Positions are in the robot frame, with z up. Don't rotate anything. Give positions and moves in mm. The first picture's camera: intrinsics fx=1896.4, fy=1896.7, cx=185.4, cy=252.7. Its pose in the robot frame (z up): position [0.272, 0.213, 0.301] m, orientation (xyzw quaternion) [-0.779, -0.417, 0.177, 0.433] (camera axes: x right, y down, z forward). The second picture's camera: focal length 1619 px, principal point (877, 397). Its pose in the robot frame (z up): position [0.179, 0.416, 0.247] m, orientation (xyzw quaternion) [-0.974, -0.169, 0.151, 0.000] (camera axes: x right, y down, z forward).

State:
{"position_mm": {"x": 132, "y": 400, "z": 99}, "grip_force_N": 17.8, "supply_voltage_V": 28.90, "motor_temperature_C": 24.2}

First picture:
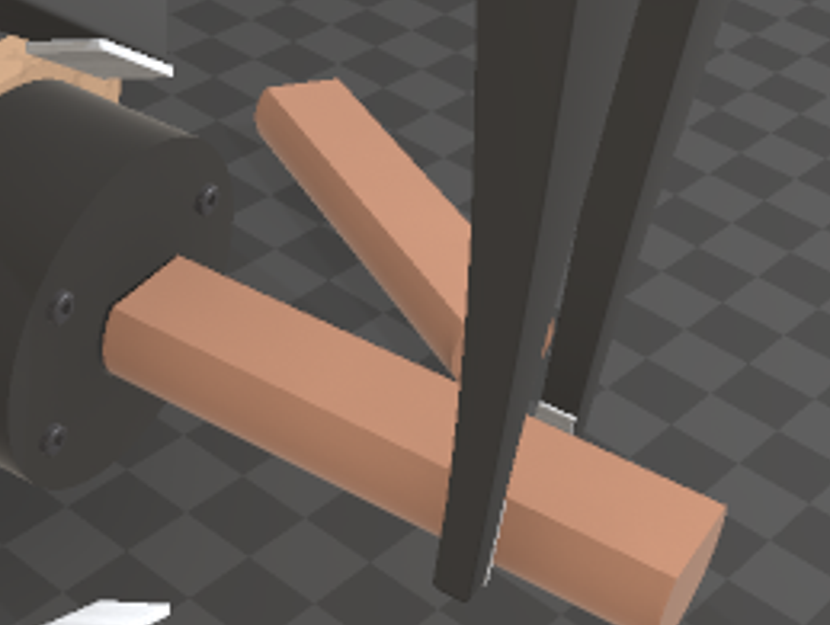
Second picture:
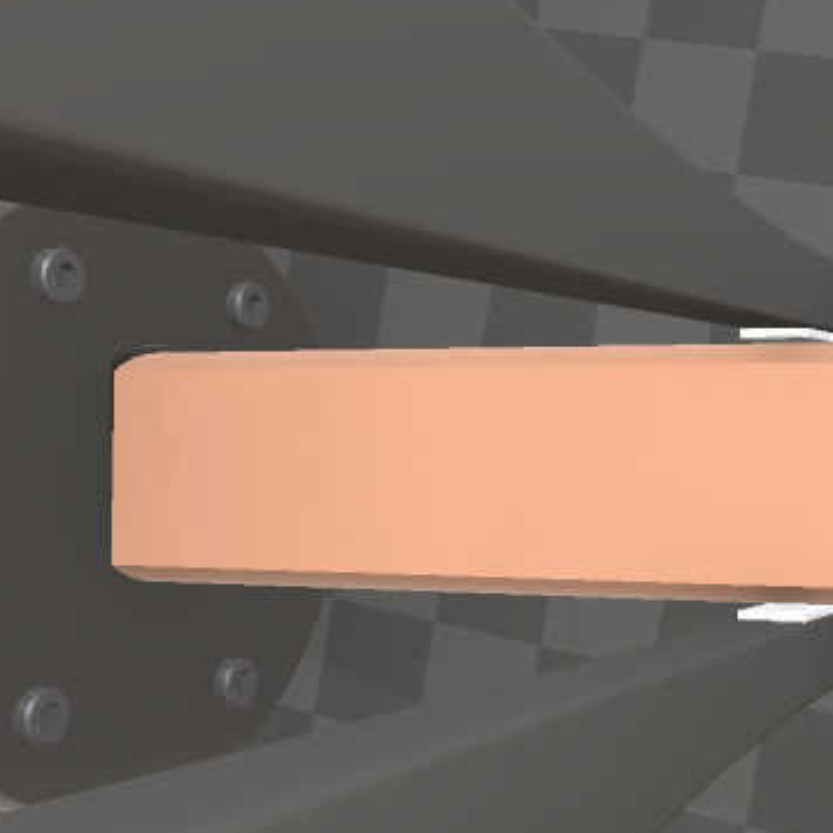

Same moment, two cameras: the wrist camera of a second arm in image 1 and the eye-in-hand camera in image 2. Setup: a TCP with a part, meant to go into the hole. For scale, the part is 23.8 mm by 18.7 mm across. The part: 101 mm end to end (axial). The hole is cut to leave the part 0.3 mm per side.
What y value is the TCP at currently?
400
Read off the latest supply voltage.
28.90 V
